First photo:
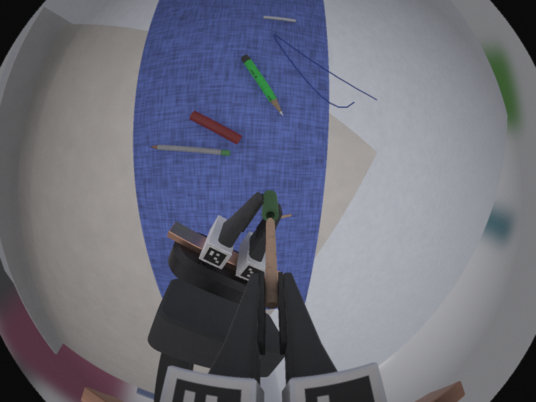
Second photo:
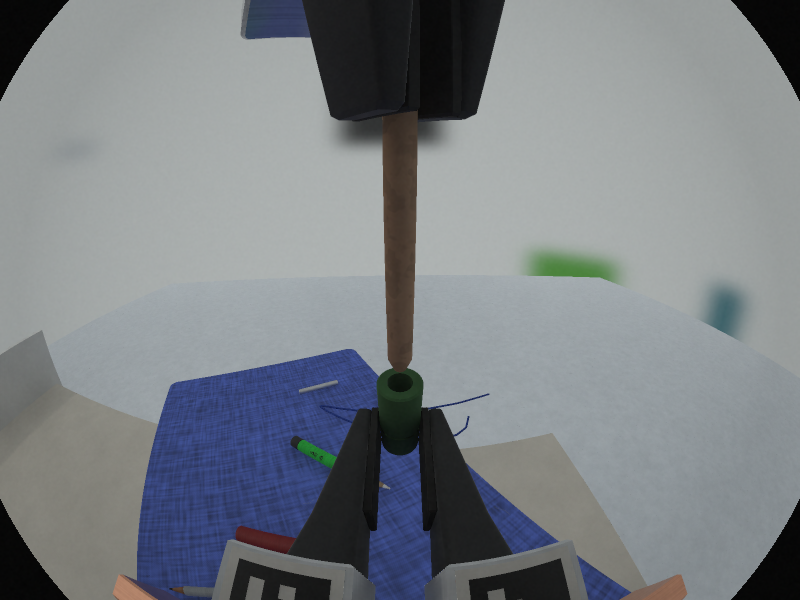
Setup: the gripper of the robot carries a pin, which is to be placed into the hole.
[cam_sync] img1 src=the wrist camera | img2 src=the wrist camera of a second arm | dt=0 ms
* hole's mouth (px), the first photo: (270, 215)
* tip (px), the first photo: (270, 219)
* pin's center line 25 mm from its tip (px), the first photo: (270, 251)
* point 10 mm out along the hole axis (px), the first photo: (270, 225)
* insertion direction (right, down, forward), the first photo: [0.00, -0.47, 0.88]
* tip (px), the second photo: (399, 367)
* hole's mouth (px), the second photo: (399, 382)
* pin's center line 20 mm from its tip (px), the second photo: (399, 271)
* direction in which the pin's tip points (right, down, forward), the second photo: [0.00, 0.85, 0.52]
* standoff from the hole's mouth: 4.3 mm
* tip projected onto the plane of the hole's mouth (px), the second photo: (399, 382)
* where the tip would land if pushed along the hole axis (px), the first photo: (270, 215)
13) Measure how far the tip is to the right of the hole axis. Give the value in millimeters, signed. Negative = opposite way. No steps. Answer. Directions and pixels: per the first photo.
0.0
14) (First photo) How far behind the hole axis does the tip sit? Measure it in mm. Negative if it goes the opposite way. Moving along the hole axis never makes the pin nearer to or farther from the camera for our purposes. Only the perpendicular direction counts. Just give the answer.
0.0
